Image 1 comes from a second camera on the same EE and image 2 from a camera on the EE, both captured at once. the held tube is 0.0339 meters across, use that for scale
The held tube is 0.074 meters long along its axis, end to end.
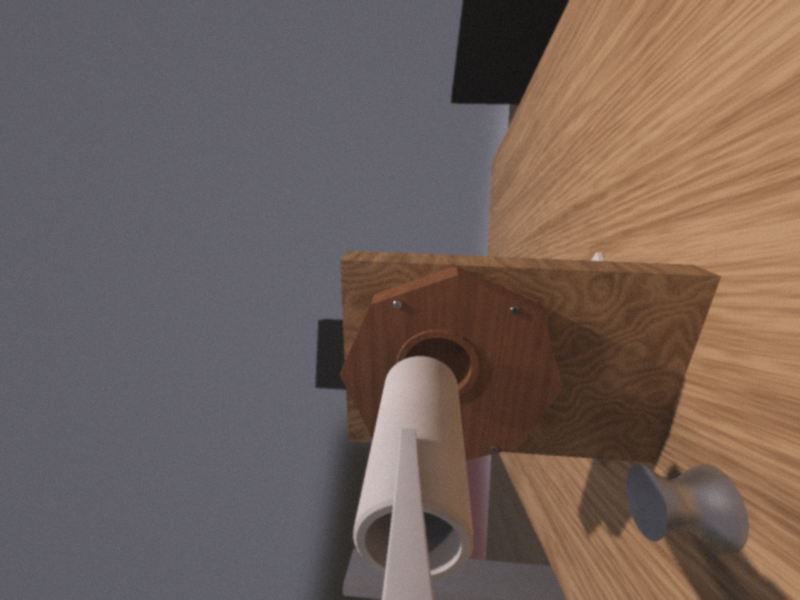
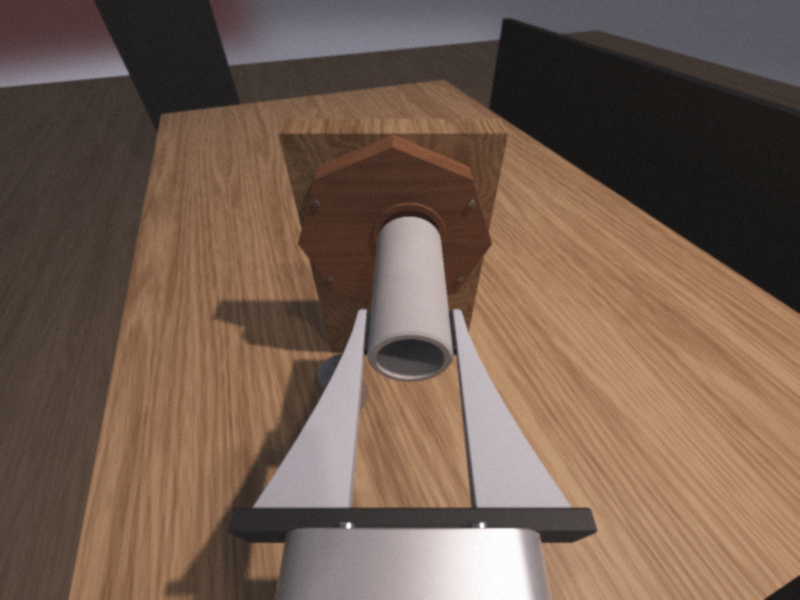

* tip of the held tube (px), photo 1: (421, 388)
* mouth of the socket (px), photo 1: (437, 367)
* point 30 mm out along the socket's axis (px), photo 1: (438, 405)
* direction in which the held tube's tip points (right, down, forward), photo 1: [0.07, -0.37, 0.92]
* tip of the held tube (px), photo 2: (408, 244)
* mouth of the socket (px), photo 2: (409, 236)
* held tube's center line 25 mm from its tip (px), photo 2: (409, 275)
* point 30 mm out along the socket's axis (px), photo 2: (409, 270)
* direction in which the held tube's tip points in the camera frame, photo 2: [0.00, -0.72, 0.69]
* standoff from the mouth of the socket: 18 mm
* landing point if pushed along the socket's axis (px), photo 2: (408, 224)
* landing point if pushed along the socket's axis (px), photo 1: (422, 367)
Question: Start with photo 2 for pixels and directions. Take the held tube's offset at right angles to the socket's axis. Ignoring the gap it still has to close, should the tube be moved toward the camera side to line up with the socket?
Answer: No
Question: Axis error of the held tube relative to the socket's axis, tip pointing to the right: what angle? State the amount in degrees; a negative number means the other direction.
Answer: 0
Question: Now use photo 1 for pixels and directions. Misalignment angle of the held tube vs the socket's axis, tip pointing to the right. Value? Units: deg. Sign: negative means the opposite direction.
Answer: 0
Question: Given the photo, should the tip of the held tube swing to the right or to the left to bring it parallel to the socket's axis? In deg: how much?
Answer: 0°
